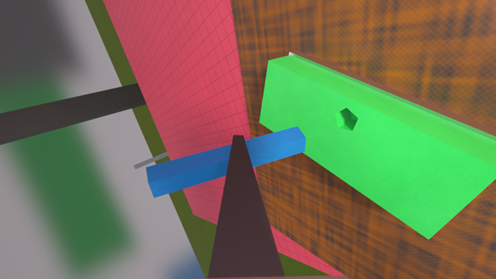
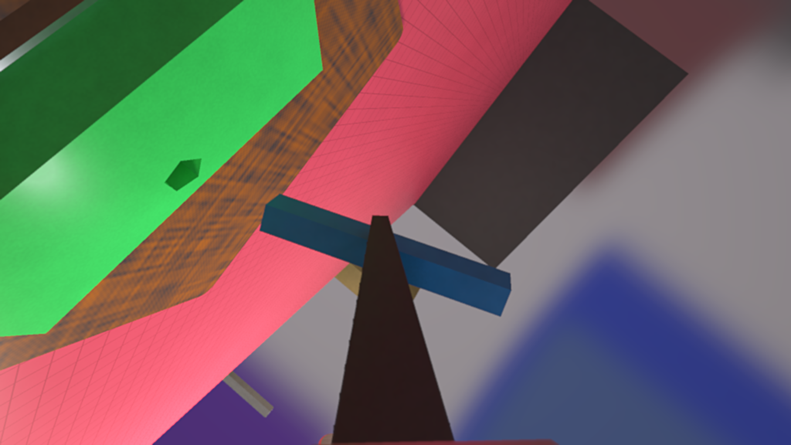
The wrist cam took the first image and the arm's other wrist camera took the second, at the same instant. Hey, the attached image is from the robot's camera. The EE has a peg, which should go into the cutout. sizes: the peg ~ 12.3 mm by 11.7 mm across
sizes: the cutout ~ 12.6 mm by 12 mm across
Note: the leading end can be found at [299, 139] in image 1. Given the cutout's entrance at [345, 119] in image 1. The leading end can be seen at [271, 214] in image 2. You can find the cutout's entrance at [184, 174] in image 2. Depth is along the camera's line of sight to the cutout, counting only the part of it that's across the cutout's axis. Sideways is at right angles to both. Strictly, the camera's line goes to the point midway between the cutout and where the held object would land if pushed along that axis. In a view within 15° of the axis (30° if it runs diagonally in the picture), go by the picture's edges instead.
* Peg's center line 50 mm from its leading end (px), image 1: [194, 169]
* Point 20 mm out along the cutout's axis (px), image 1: [324, 133]
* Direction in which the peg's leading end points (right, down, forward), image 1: [0.93, -0.25, 0.28]
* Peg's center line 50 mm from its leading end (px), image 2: [440, 274]
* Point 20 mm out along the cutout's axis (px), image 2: [235, 217]
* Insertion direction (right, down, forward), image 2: [-0.77, -0.63, 0.06]
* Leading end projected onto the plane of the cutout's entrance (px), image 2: [196, 152]
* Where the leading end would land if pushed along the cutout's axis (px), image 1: [332, 120]

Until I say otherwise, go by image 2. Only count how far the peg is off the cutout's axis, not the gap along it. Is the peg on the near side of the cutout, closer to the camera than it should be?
Yes

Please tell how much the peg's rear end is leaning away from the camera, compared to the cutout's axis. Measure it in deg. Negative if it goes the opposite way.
-6

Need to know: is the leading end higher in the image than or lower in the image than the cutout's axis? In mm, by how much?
Higher, 6.9 mm

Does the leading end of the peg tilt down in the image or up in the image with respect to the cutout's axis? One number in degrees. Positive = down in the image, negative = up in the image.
19

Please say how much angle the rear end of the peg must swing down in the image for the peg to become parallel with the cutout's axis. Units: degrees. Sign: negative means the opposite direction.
19

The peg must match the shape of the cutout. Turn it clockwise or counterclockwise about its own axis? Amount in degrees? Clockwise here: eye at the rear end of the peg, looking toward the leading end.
Clockwise, 10°

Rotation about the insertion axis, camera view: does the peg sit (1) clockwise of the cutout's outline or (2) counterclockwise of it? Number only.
2
